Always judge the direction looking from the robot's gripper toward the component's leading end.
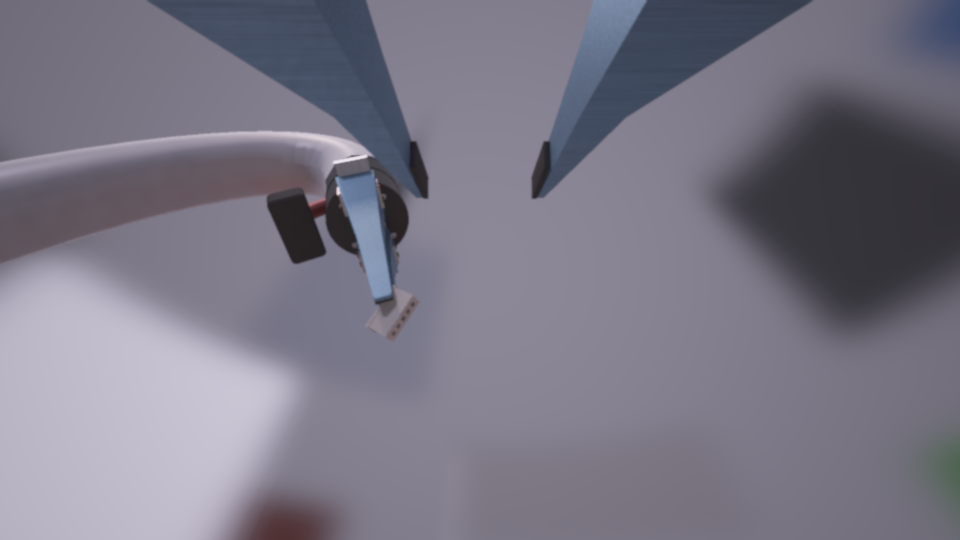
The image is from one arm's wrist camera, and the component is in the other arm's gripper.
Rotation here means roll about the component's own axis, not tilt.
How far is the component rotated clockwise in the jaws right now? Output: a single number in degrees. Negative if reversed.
+29
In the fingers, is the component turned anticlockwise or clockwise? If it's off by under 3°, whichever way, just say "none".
Clockwise
